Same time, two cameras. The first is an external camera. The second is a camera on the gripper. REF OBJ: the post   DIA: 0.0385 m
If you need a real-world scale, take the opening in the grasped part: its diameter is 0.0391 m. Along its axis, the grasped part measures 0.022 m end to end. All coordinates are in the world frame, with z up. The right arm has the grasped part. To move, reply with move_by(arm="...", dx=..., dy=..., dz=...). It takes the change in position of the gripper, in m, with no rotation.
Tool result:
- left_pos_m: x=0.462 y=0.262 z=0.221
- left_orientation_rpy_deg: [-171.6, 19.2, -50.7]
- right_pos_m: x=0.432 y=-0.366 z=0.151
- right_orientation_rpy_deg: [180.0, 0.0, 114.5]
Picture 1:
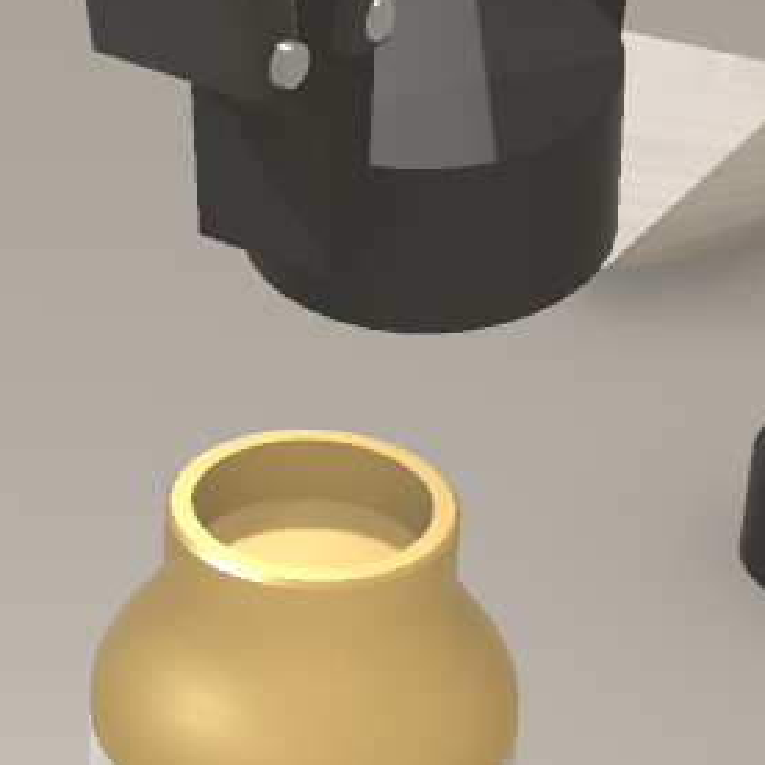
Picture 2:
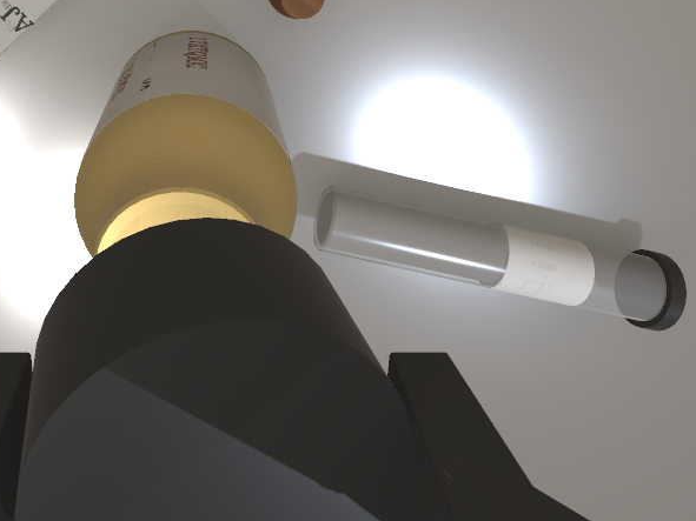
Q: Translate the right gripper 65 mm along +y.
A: move_by(arm="right", dx=0.000, dy=0.065, dz=0.000)
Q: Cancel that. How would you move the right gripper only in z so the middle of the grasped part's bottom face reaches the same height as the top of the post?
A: move_by(arm="right", dx=0.000, dy=0.000, dz=-0.047)
